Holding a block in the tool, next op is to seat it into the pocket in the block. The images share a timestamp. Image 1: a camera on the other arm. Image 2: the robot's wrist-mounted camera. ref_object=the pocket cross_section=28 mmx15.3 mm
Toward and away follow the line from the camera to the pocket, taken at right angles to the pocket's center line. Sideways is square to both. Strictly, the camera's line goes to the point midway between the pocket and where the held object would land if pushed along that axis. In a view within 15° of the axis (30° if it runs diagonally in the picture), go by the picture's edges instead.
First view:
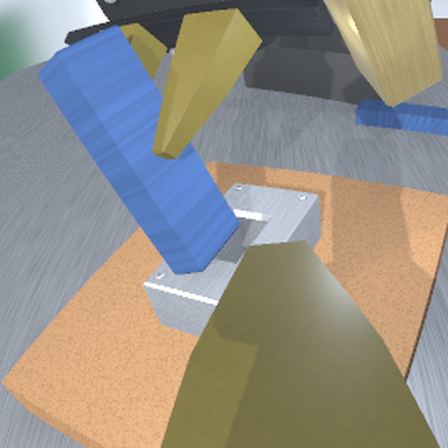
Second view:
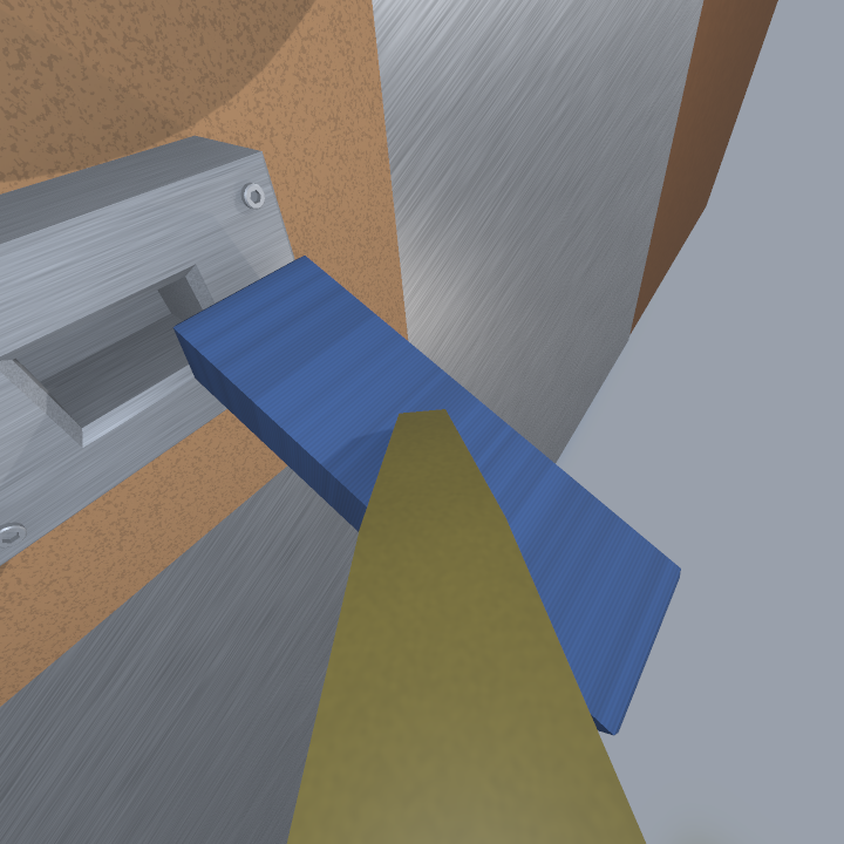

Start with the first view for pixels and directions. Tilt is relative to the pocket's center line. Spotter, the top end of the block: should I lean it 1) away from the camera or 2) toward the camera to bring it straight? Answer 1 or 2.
2
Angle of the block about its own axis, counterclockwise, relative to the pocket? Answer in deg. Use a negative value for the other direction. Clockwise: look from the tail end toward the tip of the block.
0
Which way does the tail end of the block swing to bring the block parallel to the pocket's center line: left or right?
Right
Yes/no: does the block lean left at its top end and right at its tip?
yes
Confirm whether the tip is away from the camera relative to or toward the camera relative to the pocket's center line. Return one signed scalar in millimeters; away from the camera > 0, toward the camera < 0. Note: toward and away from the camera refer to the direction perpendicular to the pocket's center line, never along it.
-14.6
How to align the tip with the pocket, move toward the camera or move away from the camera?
Away
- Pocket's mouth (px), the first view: (235, 234)
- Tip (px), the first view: (209, 250)
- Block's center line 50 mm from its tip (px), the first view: (134, 136)
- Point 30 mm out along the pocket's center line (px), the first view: (220, 169)
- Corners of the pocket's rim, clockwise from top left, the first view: (235, 212), (267, 217), (234, 259), (201, 252)
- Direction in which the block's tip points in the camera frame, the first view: [0.44, 0.71, 0.55]
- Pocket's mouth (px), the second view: (139, 355)
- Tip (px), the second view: (246, 313)
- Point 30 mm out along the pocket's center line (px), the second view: (239, 432)
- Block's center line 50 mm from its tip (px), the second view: (448, 491)
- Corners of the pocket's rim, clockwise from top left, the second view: (16, 364), (191, 279), (226, 348), (86, 433)
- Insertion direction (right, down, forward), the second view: [-0.78, -0.44, 0.45]
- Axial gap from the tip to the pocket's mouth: 6.1 mm
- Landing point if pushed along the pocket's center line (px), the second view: (228, 303)
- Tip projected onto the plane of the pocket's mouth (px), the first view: (213, 263)
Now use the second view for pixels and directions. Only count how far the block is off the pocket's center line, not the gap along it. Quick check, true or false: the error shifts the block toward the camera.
False
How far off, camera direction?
7.5 mm too far from the camera.
